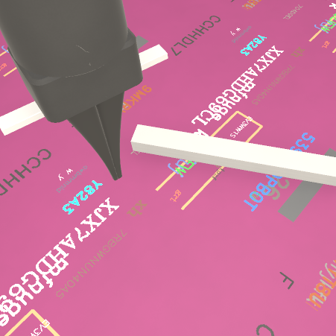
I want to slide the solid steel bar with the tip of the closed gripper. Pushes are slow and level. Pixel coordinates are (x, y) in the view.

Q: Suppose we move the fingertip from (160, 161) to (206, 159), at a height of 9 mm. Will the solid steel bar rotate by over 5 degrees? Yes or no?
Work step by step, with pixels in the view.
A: In the view, it goes mostly right.
The center of mass is at (235, 154).
The push's line passes through the center of mass.
Pushing right, through the center of mass, slides it with almost no turn.
Answer: No
